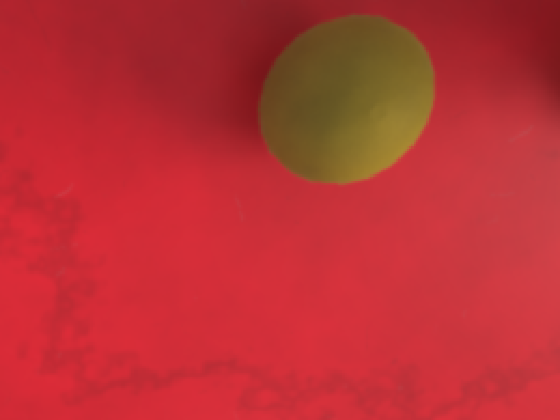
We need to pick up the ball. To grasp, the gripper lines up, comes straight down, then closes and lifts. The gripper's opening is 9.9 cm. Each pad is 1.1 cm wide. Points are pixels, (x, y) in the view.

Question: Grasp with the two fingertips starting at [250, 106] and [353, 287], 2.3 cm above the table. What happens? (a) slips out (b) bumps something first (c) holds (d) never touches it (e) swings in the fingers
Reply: b
